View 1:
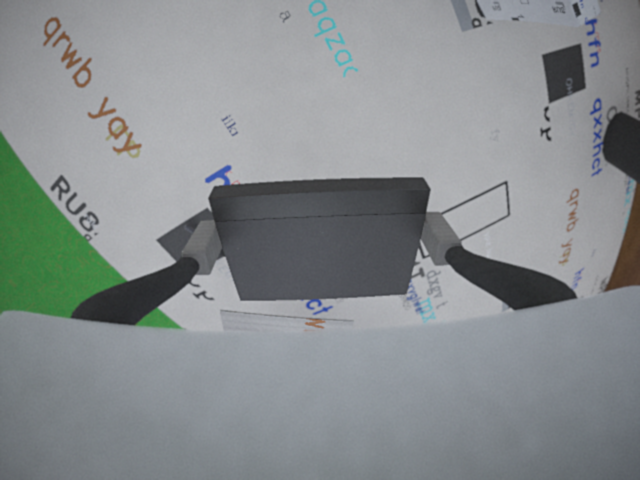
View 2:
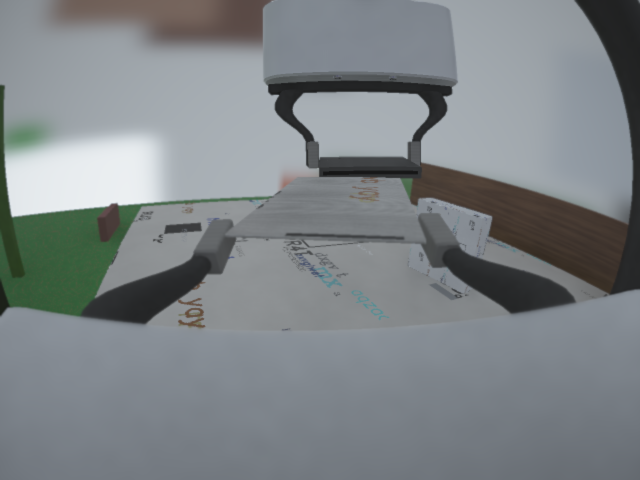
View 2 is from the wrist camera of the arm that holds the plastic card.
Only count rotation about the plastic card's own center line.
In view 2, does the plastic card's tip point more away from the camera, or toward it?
Away
